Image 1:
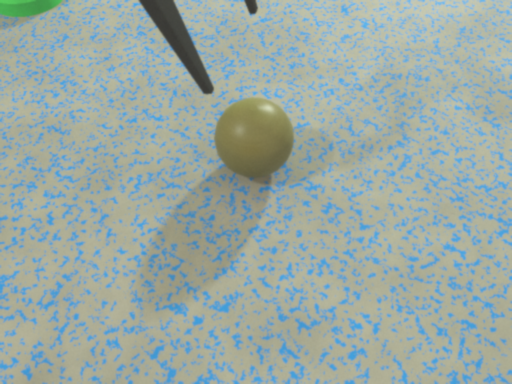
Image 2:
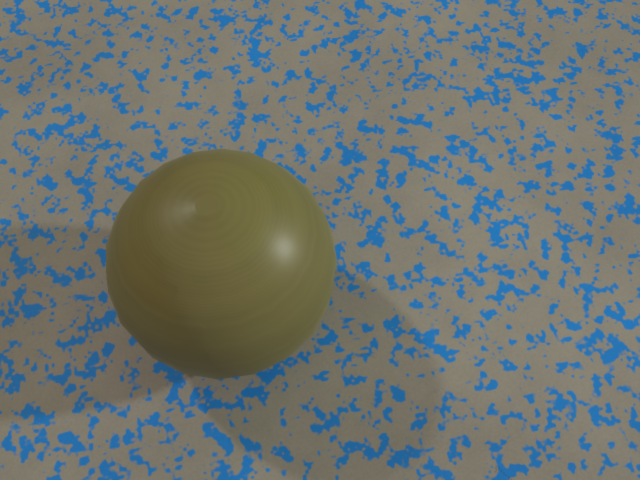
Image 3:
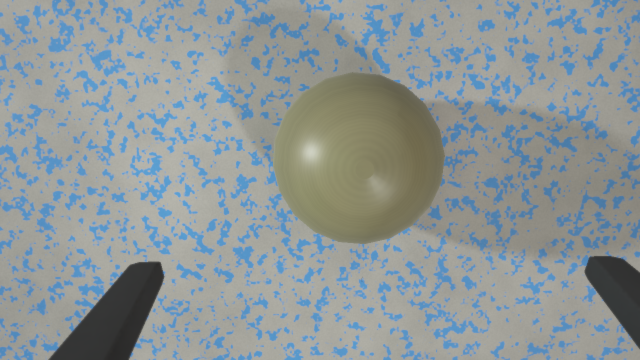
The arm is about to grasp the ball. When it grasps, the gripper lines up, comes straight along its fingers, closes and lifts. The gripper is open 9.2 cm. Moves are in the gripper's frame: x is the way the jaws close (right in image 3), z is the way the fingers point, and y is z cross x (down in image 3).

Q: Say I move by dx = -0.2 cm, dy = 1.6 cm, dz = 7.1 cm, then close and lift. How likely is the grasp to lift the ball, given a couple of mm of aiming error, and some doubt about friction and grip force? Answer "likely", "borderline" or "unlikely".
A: borderline
